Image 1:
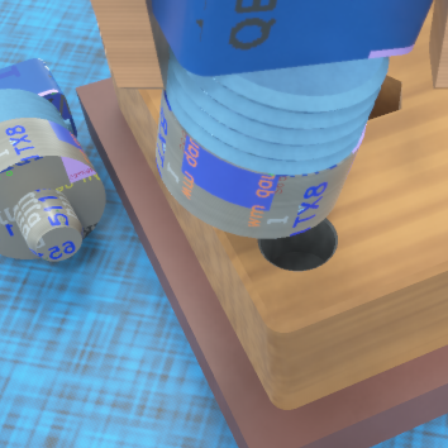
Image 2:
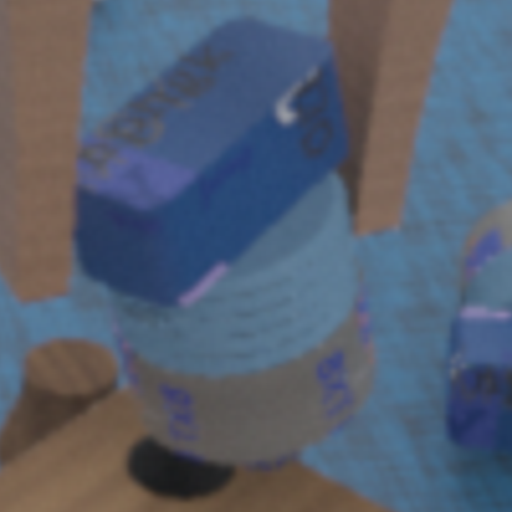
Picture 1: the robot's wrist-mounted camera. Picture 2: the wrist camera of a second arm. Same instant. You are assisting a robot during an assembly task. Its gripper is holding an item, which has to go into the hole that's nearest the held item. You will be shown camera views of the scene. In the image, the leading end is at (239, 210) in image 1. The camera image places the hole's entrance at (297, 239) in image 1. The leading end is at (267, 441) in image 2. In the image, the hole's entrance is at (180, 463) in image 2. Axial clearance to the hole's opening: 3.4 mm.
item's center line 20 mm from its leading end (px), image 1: (261, 124)
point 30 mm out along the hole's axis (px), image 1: (296, 101)
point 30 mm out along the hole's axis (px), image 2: (192, 268)
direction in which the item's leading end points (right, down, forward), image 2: [0.21, 0.81, 0.55]
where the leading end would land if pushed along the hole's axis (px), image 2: (265, 462)
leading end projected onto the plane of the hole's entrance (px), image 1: (240, 223)

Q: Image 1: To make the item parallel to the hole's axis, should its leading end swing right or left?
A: right

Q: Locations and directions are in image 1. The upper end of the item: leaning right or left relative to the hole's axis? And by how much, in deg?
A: right, 14 degrees

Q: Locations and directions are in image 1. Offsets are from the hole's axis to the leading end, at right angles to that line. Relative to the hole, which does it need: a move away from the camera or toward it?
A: toward

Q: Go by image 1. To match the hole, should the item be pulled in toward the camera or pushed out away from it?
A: Pulled in

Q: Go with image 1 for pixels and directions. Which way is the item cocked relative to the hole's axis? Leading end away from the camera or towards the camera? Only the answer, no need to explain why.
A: away

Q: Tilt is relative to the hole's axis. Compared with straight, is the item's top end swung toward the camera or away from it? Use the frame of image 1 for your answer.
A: The top end is swung toward the camera.

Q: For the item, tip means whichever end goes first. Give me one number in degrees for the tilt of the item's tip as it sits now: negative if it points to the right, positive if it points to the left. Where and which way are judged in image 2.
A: -13°

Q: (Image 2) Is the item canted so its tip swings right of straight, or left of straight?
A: Right
